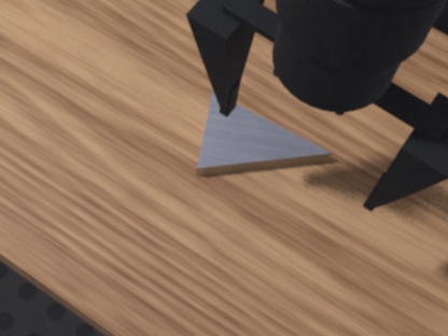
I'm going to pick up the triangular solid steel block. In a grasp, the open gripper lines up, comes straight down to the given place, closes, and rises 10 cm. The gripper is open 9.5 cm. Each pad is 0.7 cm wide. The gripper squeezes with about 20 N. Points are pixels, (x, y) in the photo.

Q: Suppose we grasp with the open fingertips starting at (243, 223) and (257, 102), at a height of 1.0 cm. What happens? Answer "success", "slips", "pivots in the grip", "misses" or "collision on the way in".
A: success
